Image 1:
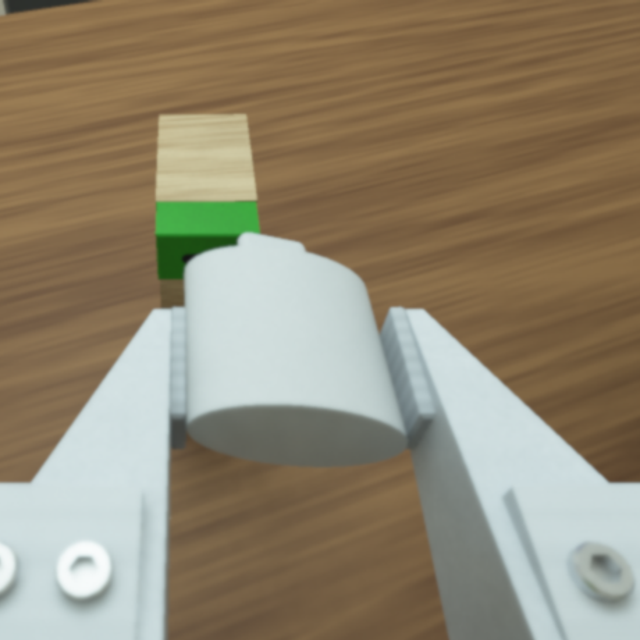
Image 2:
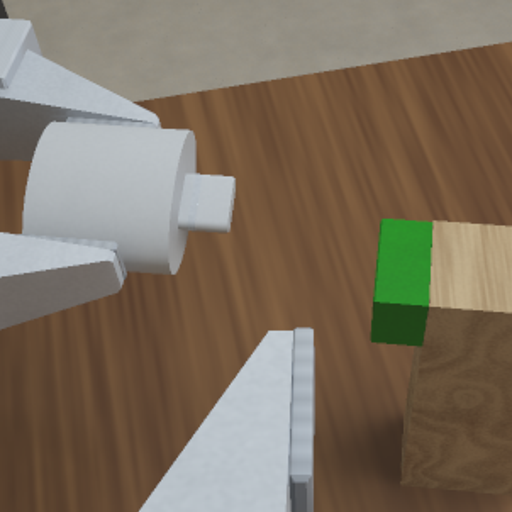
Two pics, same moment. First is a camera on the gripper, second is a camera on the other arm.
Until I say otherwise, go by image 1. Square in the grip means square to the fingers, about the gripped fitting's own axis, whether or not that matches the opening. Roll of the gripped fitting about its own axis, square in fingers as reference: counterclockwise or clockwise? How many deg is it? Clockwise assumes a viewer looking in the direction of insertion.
15° clockwise
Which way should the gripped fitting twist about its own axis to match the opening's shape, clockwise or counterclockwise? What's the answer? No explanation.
counterclockwise
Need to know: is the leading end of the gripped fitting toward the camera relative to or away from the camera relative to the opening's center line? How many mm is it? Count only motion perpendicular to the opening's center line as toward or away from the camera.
26.7 mm toward
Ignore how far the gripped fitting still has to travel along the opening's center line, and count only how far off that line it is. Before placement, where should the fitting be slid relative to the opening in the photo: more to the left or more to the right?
It should be slid more to the left.
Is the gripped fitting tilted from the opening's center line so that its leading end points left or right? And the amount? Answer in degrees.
0°
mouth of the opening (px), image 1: (206, 258)
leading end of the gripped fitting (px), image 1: (271, 243)
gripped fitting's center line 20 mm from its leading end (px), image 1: (286, 347)
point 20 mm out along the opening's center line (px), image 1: (209, 330)
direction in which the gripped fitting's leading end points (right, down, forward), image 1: [-0.01, -0.78, 0.63]
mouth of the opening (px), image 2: (375, 280)
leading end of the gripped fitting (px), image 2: (231, 204)
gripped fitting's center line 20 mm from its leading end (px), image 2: (119, 197)
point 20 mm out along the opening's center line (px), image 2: (279, 272)
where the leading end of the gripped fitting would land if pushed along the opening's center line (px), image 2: (379, 215)
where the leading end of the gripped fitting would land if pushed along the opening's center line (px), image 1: (257, 146)
